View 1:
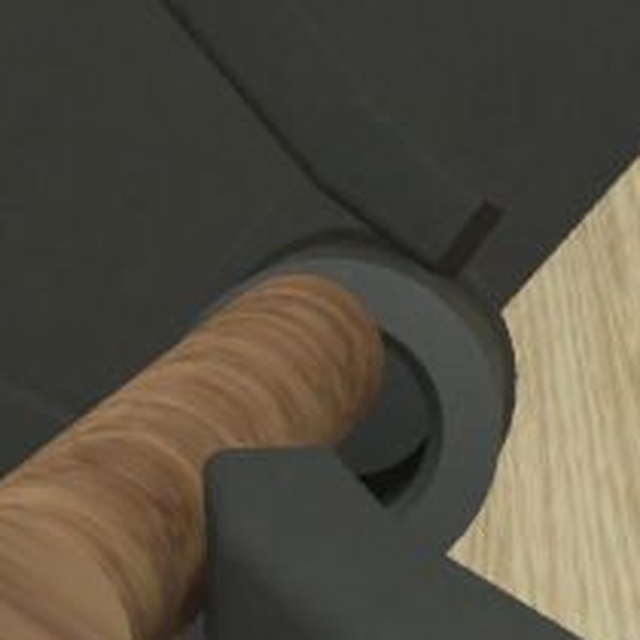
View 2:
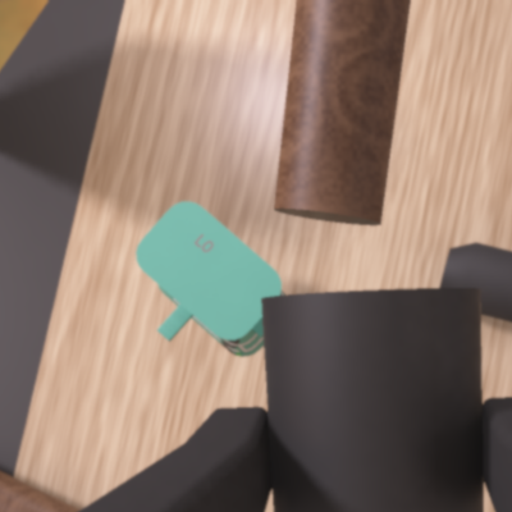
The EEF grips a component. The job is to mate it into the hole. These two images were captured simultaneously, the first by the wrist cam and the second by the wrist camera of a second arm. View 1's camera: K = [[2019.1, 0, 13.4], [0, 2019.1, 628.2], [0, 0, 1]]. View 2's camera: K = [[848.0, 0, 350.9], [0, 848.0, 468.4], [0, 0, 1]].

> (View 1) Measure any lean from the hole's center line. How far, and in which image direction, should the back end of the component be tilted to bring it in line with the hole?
7° to the right
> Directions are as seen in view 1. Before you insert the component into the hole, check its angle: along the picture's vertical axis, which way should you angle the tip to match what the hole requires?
Down
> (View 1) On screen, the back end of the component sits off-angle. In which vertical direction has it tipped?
Down
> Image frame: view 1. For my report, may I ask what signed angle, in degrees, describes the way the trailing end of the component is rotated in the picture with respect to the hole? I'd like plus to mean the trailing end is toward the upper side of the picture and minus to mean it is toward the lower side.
-7°
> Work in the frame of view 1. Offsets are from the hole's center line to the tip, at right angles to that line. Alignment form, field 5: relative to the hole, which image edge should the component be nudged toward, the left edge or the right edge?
Right edge
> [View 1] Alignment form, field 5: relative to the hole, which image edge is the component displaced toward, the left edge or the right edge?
Left edge
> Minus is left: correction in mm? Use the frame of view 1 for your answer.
1.9 mm
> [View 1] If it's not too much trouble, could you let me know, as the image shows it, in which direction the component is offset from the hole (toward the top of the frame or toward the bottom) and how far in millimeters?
Toward the top of the frame, 9.0 mm
